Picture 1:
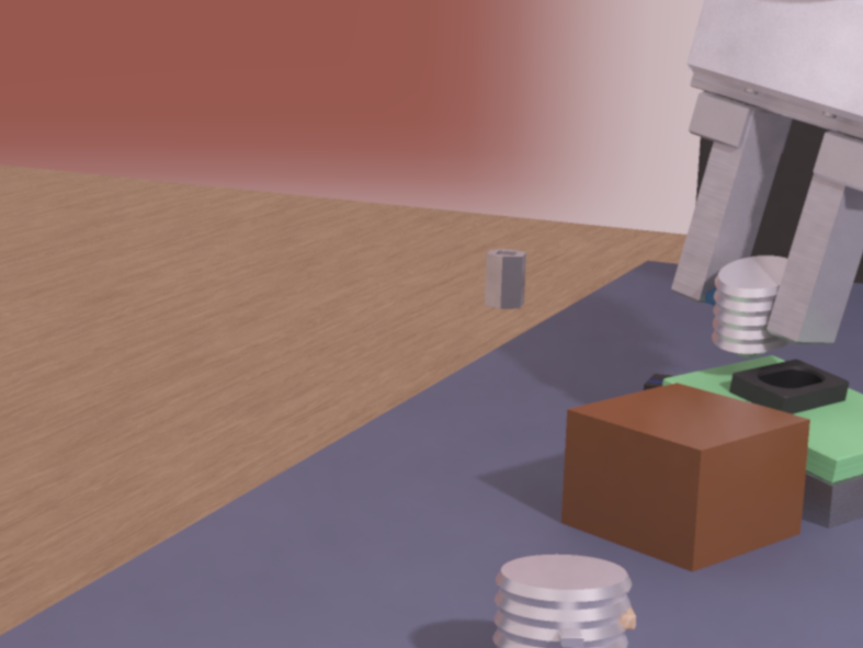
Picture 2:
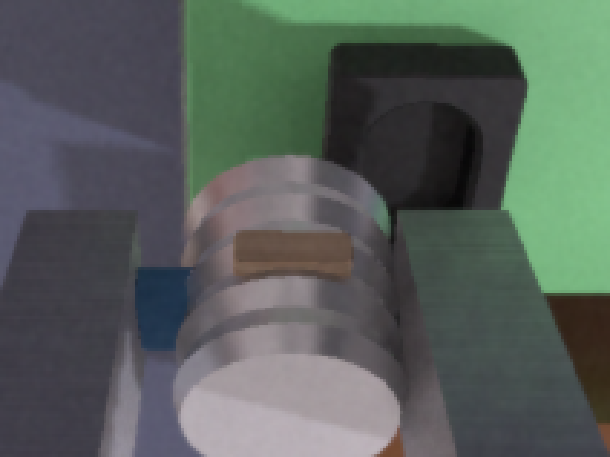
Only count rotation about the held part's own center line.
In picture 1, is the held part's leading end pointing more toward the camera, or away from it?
away
